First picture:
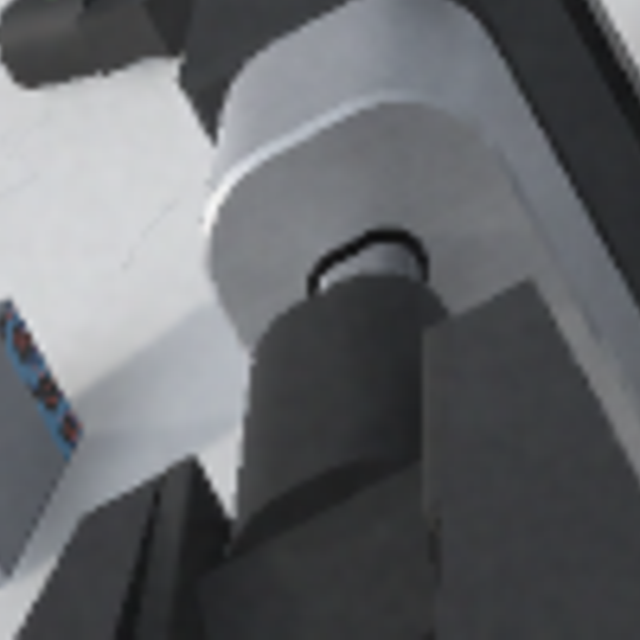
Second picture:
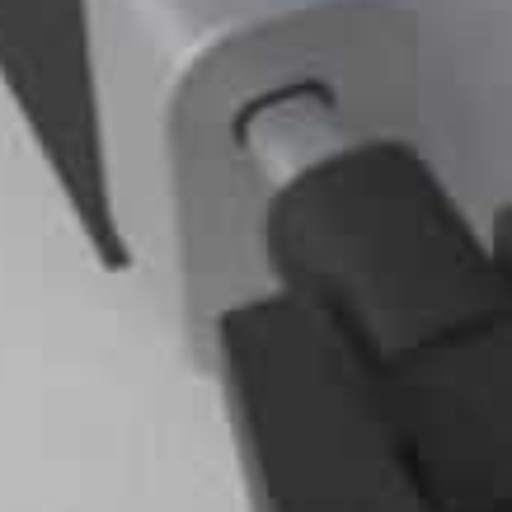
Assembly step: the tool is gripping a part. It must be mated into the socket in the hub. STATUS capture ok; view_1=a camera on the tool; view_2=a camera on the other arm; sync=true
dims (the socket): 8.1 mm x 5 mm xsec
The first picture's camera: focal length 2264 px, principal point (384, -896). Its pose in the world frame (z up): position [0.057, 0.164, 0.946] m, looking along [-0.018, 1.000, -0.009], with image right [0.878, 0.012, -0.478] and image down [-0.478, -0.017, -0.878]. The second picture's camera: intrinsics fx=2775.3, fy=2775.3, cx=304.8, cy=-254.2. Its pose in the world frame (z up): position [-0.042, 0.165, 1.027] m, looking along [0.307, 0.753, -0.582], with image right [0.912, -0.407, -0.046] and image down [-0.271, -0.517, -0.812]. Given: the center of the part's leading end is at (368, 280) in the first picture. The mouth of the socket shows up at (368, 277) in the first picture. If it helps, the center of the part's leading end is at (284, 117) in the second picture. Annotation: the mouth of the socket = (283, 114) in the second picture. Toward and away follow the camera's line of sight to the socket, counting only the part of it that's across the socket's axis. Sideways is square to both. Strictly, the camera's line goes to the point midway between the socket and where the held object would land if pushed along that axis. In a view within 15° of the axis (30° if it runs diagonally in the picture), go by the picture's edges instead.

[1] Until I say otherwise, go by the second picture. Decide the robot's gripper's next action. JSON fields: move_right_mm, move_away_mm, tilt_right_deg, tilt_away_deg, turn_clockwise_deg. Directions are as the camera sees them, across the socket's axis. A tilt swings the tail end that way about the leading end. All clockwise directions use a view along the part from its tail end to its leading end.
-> {"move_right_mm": 0.0, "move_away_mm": 0.0, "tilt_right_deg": 0, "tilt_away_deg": 0, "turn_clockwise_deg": 0}
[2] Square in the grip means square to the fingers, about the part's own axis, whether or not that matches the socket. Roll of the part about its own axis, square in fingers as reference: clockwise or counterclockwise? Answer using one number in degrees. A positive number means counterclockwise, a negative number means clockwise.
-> 0.0
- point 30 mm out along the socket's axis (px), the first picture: (358, 576)
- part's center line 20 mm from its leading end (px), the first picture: (362, 465)
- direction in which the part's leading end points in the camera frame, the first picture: [0.01, -0.02, 1.00]
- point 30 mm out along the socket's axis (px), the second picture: (453, 377)
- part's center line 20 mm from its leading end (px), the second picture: (394, 286)
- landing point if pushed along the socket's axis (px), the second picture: (283, 114)
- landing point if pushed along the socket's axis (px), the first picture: (368, 277)
